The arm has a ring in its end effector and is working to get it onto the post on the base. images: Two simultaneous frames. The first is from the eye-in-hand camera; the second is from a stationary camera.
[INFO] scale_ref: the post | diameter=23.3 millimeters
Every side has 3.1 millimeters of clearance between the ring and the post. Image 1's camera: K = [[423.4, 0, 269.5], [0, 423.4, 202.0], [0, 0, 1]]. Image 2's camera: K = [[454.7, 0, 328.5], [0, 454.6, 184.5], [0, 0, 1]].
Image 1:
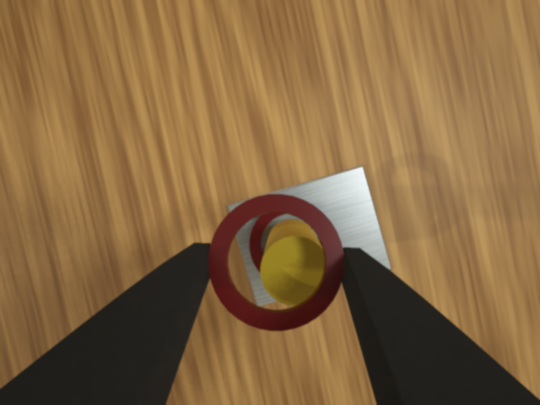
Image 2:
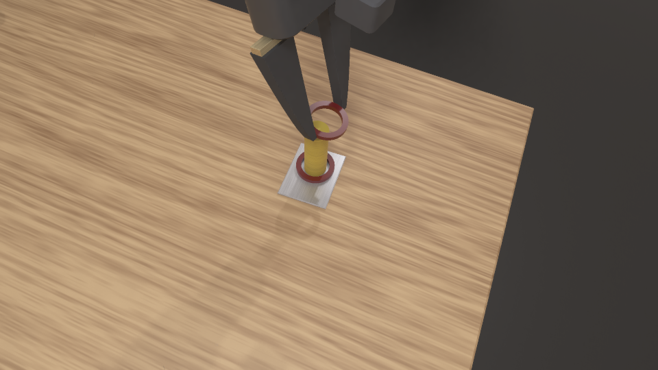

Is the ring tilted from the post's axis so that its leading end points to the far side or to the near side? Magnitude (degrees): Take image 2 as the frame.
Far side, 4°
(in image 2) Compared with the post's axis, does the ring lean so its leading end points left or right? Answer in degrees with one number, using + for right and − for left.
-6
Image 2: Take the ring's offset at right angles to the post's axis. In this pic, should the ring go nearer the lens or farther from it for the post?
Nearer
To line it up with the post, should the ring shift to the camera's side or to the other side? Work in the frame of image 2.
the camera's side
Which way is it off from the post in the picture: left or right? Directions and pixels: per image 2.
Right
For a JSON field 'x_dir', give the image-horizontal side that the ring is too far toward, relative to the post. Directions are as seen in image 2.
right
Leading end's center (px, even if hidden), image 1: [276, 260]
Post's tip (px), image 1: [295, 271]
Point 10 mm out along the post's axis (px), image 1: [296, 278]
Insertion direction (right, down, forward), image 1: [0.03, -0.05, 1.00]
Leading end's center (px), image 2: [325, 121]
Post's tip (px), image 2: [316, 130]
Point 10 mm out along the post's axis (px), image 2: [317, 123]
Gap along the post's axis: 10.4 mm
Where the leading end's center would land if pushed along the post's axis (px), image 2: [325, 129]
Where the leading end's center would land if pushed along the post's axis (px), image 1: [276, 254]
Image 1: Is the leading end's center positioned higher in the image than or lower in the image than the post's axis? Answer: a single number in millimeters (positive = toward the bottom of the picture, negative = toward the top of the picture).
-5.5
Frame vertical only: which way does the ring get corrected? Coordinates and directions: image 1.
Toward the bottom
